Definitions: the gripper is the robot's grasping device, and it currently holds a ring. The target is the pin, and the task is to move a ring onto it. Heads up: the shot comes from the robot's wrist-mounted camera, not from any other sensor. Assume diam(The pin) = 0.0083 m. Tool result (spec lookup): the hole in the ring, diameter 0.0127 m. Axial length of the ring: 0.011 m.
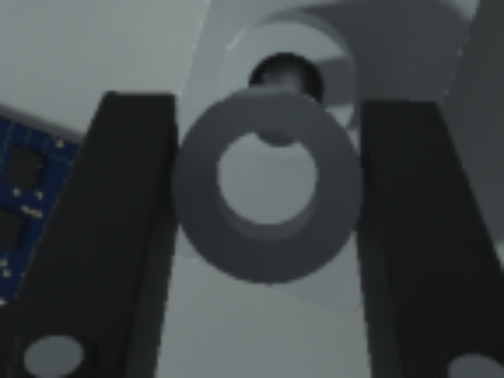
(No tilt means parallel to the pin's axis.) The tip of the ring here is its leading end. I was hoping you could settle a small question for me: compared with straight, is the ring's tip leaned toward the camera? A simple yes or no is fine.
No

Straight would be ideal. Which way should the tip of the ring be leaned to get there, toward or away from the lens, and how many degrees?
Toward the lens, 13°

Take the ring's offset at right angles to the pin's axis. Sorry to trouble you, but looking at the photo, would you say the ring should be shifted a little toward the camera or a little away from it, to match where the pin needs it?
toward

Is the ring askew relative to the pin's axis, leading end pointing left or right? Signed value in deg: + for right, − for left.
-2

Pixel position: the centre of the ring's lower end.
(267, 173)

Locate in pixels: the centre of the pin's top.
(279, 120)

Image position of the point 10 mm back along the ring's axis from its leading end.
(266, 184)

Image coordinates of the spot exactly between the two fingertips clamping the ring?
(267, 165)

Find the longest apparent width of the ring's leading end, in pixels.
180 px

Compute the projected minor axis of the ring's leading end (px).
174 px

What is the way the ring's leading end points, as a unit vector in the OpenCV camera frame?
[0.06, 0.11, 0.99]

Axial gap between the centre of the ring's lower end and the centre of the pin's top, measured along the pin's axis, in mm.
19 mm

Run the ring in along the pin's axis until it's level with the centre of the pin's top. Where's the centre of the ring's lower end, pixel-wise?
(277, 129)

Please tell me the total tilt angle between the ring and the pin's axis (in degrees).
13°
